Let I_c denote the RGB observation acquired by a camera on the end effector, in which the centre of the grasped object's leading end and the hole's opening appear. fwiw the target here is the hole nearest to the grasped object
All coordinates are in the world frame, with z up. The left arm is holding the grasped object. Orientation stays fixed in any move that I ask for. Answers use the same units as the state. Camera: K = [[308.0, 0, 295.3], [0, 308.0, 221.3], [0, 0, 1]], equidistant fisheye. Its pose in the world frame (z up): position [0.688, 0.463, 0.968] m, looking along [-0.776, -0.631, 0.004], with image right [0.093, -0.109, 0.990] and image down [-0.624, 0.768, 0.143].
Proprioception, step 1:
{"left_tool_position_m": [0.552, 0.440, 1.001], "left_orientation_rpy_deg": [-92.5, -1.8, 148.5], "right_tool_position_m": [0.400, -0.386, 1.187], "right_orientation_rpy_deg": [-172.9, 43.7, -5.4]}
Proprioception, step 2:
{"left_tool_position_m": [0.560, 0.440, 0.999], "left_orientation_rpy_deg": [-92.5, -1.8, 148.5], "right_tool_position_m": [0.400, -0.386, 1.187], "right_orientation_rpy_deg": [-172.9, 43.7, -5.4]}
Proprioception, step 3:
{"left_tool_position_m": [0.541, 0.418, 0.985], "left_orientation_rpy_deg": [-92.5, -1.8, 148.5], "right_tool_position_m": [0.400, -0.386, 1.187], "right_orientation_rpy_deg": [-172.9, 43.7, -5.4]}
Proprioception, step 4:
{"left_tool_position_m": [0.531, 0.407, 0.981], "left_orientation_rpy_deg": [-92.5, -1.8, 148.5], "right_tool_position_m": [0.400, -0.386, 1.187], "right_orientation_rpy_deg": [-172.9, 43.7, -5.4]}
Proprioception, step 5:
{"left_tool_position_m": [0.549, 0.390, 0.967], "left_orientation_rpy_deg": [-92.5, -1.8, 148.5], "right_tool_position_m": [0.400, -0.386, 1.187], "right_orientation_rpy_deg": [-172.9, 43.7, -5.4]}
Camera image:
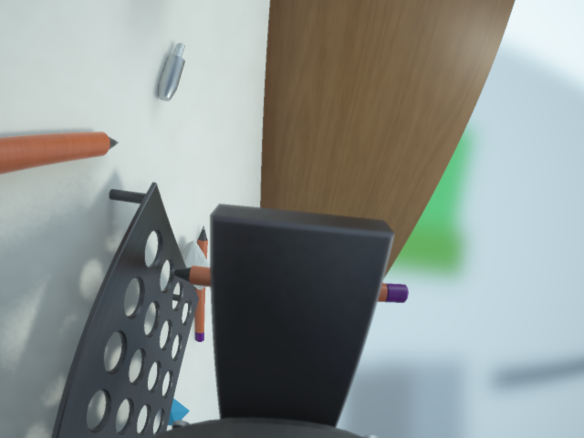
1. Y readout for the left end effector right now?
0.390 m
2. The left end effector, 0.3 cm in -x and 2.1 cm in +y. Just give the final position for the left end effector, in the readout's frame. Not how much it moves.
[0.546, 0.411, 0.967]
